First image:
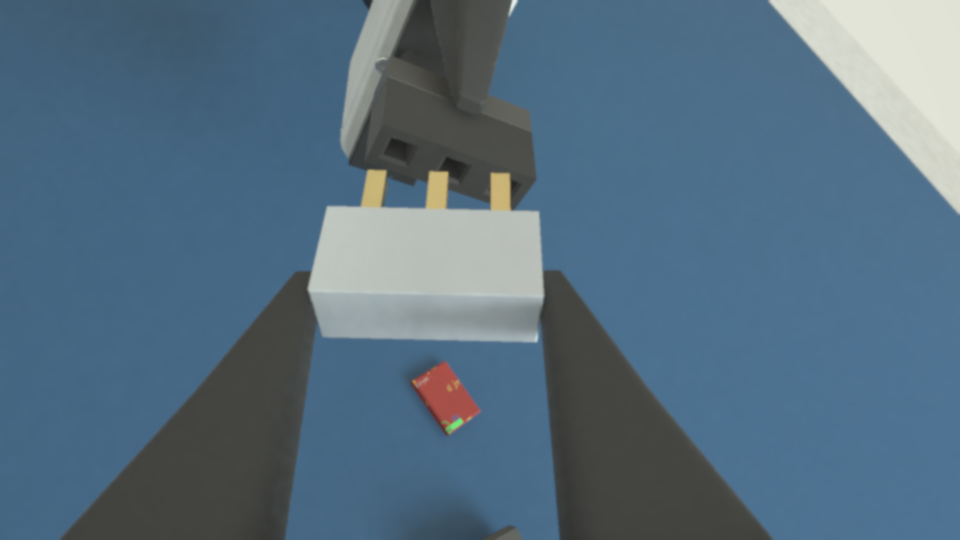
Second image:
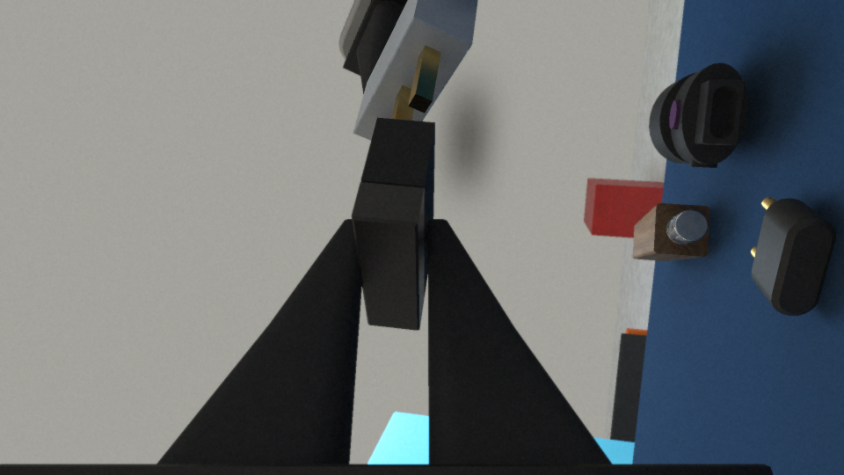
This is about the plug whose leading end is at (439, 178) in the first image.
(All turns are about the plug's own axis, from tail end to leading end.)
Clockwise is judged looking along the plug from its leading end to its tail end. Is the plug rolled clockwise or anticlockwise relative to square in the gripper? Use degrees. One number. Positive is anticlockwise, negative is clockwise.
0
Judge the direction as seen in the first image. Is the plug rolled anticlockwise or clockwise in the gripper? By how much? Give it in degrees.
0 deg
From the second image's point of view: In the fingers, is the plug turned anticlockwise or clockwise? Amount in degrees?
0 deg
